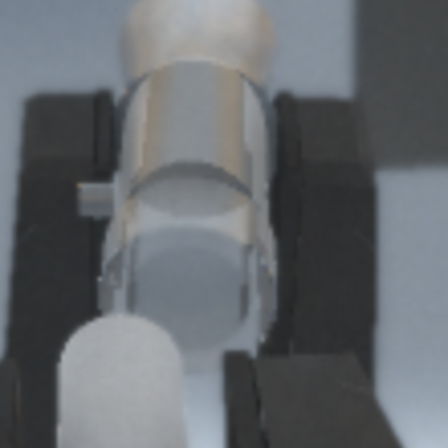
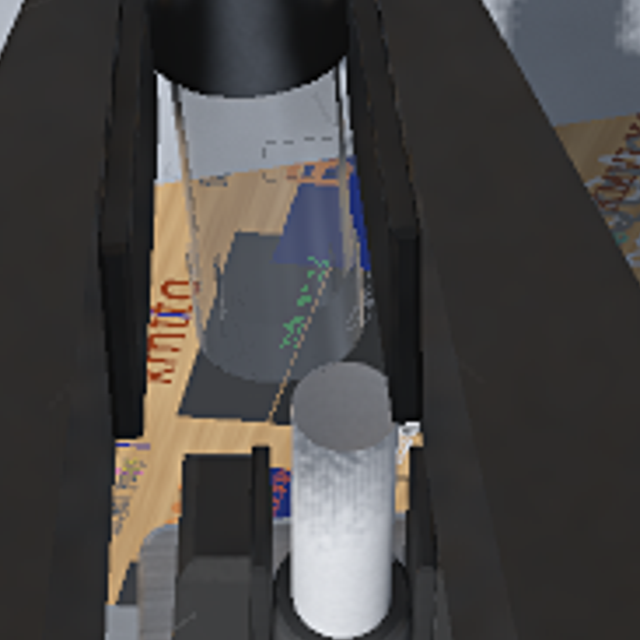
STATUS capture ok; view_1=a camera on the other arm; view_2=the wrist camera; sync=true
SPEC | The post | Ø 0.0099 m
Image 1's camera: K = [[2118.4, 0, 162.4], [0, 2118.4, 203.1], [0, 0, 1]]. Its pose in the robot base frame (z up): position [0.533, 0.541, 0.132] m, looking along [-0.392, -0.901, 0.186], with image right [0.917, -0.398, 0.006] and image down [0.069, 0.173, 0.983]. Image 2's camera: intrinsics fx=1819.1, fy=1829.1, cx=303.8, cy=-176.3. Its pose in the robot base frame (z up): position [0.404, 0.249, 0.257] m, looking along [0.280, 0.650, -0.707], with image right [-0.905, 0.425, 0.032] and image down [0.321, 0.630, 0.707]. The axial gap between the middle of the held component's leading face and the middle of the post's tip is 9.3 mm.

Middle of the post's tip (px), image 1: (120, 370)
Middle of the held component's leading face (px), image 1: (187, 300)
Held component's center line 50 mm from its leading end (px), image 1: (197, 61)
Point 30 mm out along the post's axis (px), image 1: (115, 232)
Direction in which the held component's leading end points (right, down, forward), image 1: [-0.03, 0.46, -0.89]
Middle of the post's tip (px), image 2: (345, 405)
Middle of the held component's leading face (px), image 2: (280, 321)
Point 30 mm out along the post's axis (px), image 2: (350, 169)
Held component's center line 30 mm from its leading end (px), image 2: (251, 41)
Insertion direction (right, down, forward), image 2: [0.00, 0.82, 0.57]
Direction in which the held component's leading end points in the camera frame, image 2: [0.07, 0.88, 0.47]
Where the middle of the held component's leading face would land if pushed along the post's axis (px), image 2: (280, 389)
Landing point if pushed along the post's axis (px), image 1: (193, 347)
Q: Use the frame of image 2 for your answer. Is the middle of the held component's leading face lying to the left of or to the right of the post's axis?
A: Left
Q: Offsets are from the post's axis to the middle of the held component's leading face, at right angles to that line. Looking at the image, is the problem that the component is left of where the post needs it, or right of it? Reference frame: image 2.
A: It's left of it.
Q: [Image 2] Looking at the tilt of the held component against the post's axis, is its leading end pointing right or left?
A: Right
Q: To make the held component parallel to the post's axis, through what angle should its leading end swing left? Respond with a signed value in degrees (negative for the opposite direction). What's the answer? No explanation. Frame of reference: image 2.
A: 4.1
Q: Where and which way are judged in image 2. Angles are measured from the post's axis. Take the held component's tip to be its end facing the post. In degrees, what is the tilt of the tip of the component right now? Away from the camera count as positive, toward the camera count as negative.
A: -6.6°
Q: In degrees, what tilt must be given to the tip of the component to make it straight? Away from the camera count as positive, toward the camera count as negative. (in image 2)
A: +6.6°
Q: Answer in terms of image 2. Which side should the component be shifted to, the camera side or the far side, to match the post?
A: The camera side, 1.7 mm.
